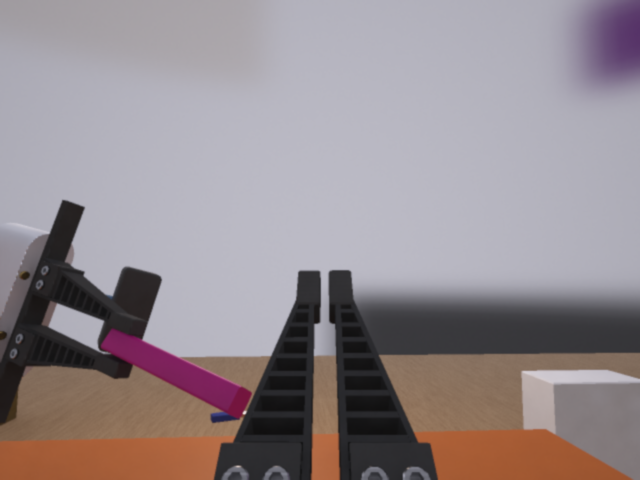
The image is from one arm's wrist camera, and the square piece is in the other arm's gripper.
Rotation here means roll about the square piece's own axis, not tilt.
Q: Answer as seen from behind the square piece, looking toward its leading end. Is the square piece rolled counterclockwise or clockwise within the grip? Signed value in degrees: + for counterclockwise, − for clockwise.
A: 18
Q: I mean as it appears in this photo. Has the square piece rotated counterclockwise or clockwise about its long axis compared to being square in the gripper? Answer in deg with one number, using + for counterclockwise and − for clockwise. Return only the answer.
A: -18
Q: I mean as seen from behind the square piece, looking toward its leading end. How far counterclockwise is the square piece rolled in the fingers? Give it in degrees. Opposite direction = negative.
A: 18
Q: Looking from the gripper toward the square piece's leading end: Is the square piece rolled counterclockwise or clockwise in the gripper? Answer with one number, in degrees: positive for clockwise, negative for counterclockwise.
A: -18
